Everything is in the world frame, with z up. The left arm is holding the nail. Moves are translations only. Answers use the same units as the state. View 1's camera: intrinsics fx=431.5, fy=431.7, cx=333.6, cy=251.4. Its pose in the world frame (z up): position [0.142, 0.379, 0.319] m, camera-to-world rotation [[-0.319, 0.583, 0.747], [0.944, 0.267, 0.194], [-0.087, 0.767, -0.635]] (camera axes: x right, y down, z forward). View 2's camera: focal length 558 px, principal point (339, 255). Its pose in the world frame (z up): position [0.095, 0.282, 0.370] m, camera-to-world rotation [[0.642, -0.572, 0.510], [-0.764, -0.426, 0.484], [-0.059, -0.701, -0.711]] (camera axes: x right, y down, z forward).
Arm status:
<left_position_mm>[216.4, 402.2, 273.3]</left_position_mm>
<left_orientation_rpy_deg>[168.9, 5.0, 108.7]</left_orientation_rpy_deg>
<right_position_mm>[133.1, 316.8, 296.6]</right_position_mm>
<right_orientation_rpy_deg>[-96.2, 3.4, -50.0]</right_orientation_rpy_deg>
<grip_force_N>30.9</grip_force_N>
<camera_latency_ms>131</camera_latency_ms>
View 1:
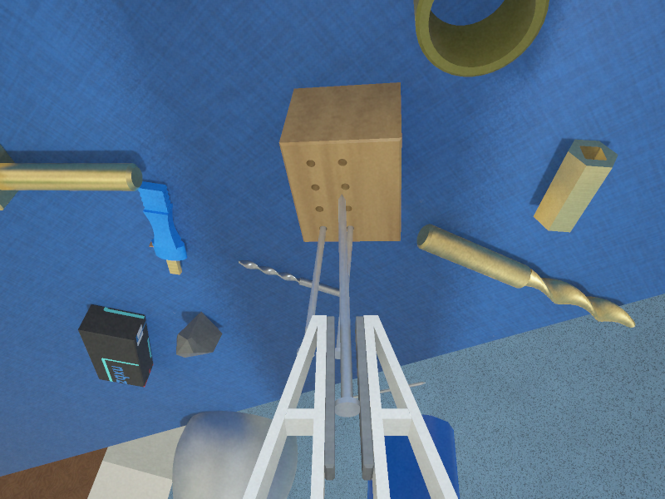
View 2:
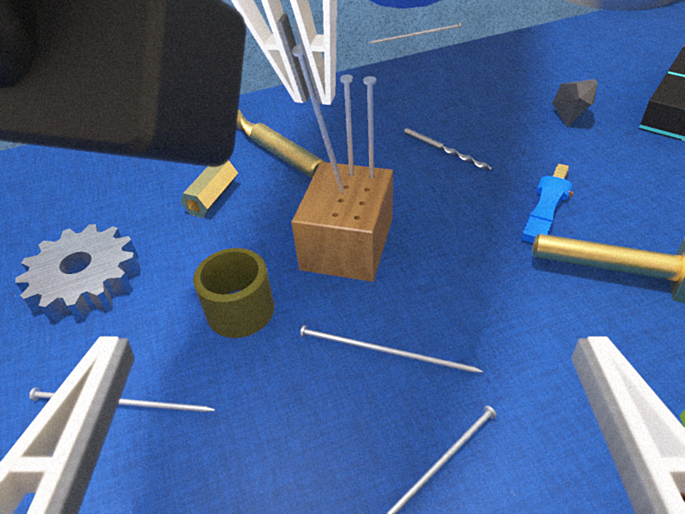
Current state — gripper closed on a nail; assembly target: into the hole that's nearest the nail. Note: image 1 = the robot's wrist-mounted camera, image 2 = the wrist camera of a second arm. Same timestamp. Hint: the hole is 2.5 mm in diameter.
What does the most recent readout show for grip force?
30.9 N
